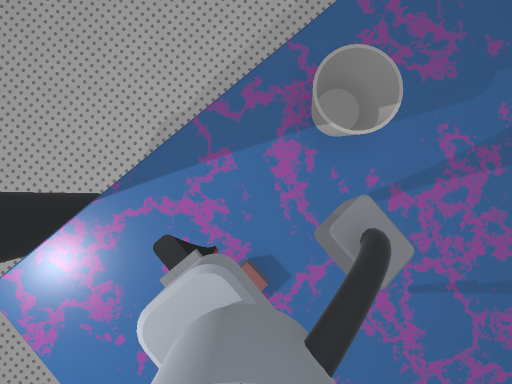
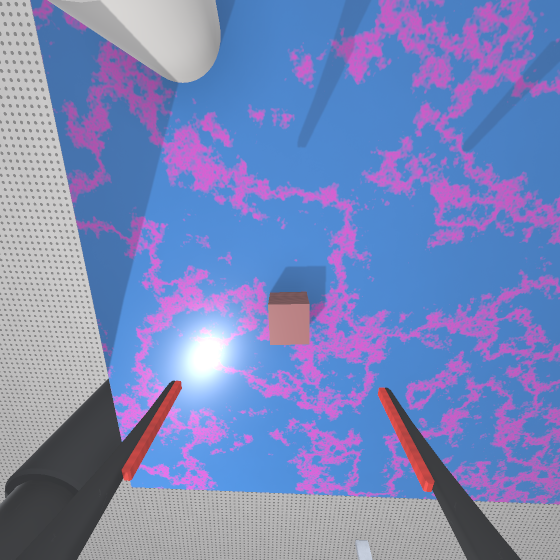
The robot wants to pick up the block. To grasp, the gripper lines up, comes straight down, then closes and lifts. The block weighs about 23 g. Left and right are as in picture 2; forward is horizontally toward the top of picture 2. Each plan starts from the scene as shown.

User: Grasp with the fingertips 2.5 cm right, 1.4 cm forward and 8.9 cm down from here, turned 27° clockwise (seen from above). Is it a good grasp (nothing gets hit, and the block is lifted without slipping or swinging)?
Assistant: No

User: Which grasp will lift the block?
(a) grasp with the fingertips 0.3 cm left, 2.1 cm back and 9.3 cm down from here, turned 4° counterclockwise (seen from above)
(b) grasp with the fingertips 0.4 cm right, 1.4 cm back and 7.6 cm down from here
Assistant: (a)

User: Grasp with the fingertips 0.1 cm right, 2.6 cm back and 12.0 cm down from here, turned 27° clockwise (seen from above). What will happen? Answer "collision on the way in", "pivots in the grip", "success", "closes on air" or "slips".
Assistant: collision on the way in

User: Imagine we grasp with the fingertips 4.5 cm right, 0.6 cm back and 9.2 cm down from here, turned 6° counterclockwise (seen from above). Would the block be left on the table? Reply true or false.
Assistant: true

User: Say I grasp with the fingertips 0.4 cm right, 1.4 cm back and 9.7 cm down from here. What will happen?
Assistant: It's held firmly, and lifts cleanly.

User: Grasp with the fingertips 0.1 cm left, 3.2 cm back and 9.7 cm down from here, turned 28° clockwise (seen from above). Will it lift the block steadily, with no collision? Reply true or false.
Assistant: false
